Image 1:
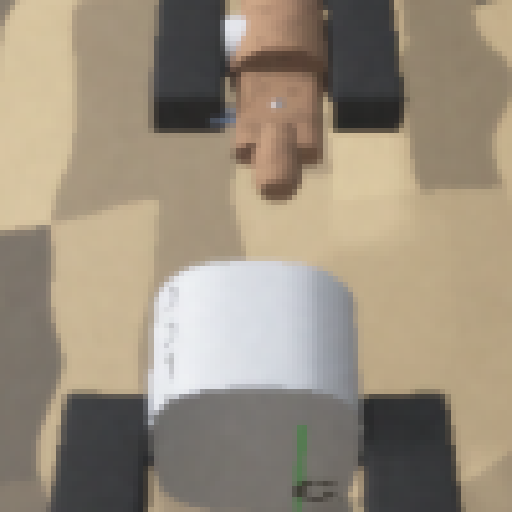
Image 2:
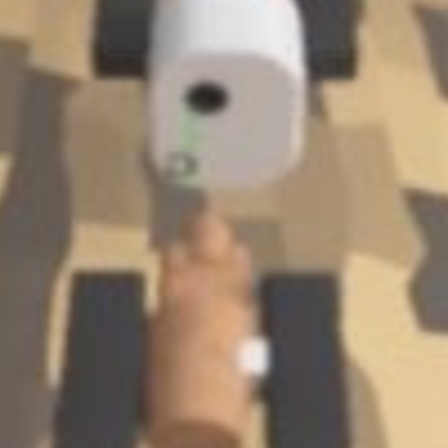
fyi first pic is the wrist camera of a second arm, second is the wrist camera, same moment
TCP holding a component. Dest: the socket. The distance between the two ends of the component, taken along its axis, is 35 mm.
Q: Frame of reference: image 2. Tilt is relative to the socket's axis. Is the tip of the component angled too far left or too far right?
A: Too far right
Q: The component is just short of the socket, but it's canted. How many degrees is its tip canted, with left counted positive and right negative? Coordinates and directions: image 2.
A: -2°
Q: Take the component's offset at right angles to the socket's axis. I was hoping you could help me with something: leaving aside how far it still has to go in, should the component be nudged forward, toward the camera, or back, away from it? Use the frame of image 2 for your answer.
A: forward
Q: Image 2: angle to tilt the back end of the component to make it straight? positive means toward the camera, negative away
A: -2°
